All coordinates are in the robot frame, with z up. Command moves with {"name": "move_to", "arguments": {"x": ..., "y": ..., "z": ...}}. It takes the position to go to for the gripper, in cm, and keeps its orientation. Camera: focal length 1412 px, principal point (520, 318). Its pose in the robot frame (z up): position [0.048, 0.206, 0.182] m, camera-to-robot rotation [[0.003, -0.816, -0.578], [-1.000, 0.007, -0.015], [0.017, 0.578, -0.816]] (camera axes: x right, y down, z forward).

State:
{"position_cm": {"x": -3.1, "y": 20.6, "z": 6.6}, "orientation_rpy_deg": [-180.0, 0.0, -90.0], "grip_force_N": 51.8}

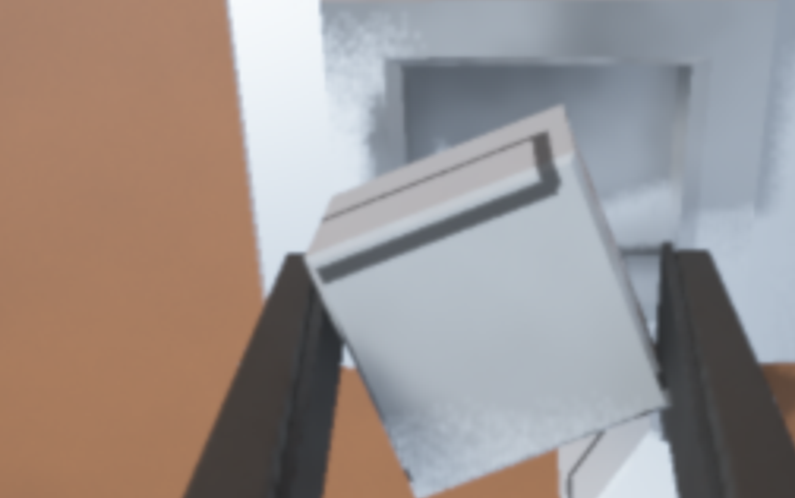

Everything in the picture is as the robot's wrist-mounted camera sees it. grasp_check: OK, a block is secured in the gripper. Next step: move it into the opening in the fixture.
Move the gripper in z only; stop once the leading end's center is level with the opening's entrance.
{"name": "move_to", "arguments": {"x": -3.1, "y": 20.6, "z": 5.5}}
